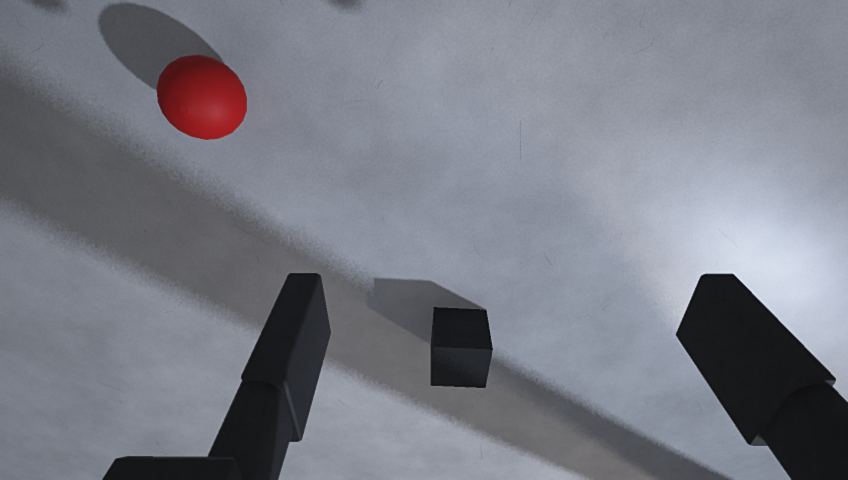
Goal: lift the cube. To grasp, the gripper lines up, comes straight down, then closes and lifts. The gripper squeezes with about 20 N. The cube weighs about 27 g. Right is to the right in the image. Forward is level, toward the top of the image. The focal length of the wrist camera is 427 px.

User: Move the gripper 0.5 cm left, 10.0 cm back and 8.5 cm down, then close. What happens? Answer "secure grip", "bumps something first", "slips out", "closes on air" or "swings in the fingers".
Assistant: secure grip
